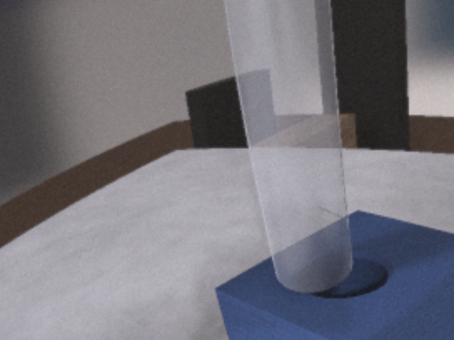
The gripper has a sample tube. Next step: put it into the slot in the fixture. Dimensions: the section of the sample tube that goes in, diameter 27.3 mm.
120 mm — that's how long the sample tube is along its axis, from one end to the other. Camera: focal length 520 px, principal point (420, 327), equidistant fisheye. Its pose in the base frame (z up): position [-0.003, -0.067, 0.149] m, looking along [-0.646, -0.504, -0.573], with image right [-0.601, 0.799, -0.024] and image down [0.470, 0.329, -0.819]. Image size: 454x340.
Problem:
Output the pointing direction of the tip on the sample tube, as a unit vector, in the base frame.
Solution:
[-0.15, -0.15, -0.98]
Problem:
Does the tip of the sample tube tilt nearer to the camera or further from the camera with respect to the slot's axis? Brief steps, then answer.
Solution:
If it were straight, the sample tube would be seen about 63° from end-on
It's seen about 51° from end-on
Its top leans 63 - 51 = 12° nearer to the camera, so its tip points further from the camera
Answer: further
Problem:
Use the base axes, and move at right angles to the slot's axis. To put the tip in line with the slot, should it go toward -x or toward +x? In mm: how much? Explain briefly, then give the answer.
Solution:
Move to the right ≈ 10.6 mm, along [-0.75, 0.66, 0.00]
Move further from the camera ≈ 1.1 mm, along [-0.66, -0.75, 0.00]
x: 10.6 × -0.75 + 1.1 × -0.66 = -8.7 mm
Answer: 8.7 mm -x
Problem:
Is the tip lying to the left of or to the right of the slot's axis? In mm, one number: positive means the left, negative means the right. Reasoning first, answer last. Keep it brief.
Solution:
Tip at (314, 268), slot at (345, 272)
Gap along the axis ≈ 4.1 mm
Pushed straight in, it lands at (315, 278)
Its miss has a component of 29.7 px to the left
Scale that way ≈ 2.8 px/mm
Offset = 29.7 / 2.8 = 10.6 mm
Answer: +10.6
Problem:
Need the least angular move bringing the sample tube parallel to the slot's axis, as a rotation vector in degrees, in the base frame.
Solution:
[8, -8, 0]
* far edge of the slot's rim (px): (341, 254)
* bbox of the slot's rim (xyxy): [303, 253, 388, 295]
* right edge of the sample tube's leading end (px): (348, 263)
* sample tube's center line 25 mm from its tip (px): (304, 209)
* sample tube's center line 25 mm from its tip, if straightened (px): (305, 201)
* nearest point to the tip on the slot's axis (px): (344, 262)
